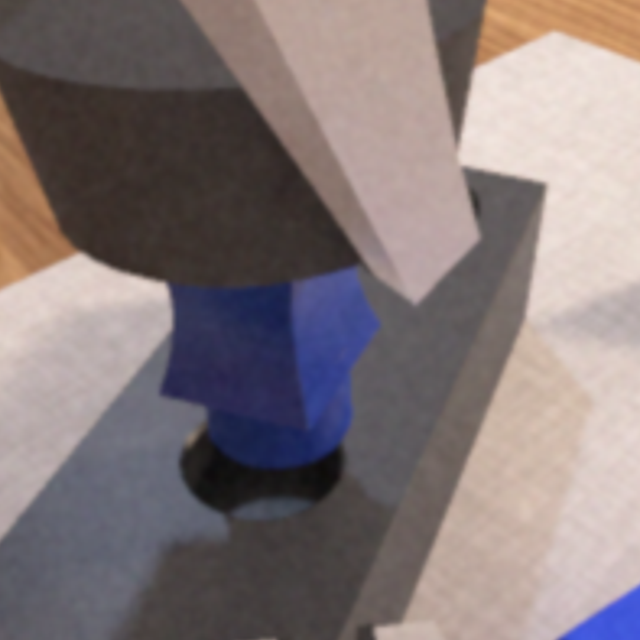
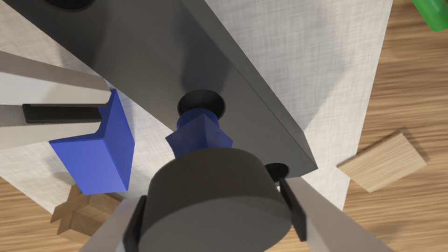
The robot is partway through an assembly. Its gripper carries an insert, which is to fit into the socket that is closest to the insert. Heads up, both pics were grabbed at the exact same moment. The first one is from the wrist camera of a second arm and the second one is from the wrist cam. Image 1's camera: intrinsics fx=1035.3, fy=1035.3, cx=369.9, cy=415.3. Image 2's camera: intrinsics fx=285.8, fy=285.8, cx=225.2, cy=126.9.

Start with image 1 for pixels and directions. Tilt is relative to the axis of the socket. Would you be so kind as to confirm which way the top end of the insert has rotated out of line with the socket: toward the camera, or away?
Away
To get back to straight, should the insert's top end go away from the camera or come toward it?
Toward
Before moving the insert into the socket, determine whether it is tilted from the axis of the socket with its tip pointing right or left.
right
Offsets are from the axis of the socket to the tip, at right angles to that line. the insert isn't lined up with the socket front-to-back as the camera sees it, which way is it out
forward, toward the camera
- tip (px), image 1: (280, 422)
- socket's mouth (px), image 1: (263, 457)
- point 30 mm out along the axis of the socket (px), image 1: (252, 277)
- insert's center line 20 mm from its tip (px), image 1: (266, 292)
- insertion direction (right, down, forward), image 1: [-0.03, 0.73, 0.68]
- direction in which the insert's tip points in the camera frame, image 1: [0.03, 0.78, 0.63]
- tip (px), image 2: (197, 123)
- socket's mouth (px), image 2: (201, 108)
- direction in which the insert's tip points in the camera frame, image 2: [-0.20, -0.70, 0.69]
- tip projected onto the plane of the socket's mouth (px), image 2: (196, 111)
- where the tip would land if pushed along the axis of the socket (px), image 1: (282, 464)
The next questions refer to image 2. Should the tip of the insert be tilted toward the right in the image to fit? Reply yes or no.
yes
